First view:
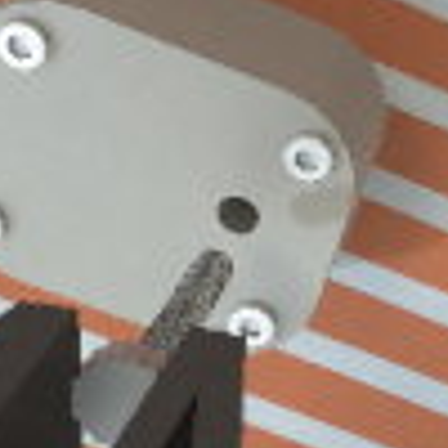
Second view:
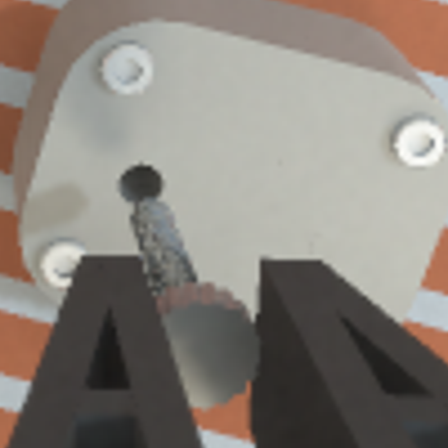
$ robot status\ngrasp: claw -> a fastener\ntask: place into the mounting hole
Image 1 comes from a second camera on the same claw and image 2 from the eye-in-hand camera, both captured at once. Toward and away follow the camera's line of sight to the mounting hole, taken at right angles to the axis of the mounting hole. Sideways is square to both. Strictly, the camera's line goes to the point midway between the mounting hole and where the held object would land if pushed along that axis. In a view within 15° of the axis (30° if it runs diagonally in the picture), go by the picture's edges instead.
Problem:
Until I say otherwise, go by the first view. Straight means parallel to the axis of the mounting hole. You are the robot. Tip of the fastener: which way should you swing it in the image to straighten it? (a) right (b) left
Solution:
b

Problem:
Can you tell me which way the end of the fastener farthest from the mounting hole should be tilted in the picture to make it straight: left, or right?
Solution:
Right
